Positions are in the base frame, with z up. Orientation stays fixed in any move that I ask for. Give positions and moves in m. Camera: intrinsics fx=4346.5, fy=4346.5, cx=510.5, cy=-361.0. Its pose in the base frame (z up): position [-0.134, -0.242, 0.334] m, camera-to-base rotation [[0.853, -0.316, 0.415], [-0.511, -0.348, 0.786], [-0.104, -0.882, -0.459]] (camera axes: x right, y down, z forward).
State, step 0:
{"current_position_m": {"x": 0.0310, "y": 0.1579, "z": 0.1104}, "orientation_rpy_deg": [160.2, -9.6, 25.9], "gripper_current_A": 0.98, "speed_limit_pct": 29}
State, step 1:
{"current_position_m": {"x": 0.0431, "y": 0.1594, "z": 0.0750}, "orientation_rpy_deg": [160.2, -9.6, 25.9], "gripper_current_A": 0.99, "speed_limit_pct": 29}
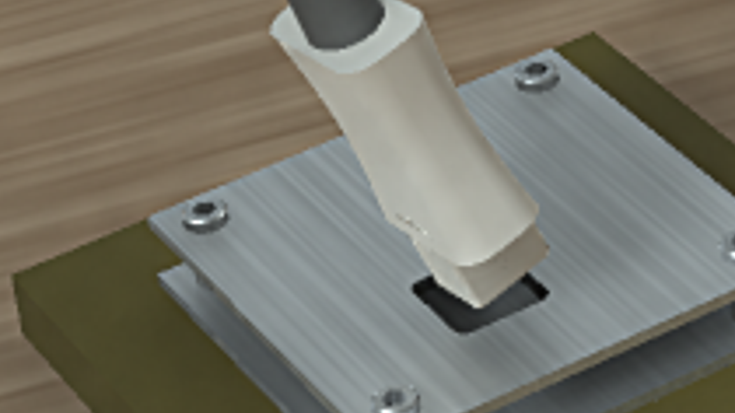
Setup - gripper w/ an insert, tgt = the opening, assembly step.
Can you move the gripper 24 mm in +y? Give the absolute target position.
{"x": 0.0431, "y": 0.1834, "z": 0.0750}
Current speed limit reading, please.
29%
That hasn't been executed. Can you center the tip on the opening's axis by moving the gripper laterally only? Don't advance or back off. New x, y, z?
{"x": 0.0427, "y": 0.1638, "z": 0.0750}
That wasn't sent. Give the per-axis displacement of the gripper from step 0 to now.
{"x": 0.0121, "y": 0.0015, "z": -0.0354}
